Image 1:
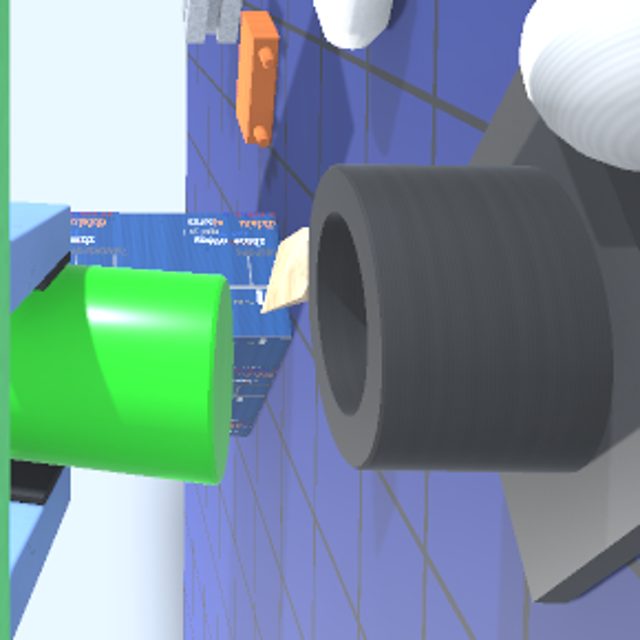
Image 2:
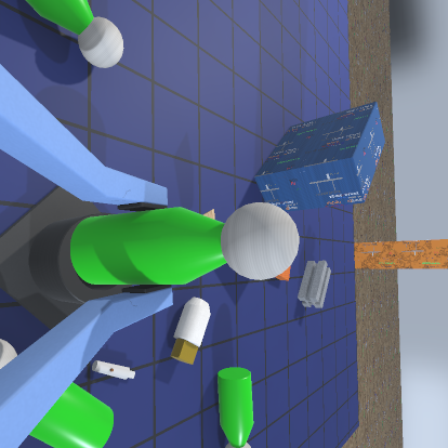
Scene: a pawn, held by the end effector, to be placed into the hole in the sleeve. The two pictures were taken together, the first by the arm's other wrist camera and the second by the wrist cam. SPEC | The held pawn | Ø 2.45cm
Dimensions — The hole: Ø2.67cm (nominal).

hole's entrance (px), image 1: [339, 311]
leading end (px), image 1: [223, 377]
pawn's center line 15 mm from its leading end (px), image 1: [105, 365]
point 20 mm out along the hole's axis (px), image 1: [192, 310]
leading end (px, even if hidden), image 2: [95, 250]
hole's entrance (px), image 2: [102, 259]
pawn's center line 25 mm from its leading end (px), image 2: [153, 247]
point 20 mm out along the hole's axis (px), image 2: [131, 259]
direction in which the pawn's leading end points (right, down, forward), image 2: [-0.90, 0.05, 0.44]
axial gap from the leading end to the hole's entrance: 18 mm
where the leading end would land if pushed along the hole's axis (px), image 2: [71, 251]
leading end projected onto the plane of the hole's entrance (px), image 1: [369, 379]
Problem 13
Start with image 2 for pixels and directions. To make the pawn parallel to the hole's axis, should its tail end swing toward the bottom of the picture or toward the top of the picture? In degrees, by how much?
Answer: down, 1 deg
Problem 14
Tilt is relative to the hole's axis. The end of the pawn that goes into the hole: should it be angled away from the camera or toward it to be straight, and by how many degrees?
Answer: Away from the camera, 15°
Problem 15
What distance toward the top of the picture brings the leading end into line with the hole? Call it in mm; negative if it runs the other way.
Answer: -4
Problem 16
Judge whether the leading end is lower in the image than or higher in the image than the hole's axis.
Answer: higher
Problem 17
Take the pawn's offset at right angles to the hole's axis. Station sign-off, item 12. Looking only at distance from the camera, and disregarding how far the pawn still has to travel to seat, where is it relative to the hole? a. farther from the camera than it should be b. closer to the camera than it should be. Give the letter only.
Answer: b
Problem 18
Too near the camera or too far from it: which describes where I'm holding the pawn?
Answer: Too near the camera.
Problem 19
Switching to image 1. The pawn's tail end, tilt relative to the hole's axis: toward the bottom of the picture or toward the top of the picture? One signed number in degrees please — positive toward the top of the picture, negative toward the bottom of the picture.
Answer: +4
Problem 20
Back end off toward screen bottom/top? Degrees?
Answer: Toward screen top, 4°
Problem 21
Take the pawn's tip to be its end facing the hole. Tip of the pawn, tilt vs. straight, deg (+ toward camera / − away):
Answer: 14°
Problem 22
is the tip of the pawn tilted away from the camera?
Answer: no
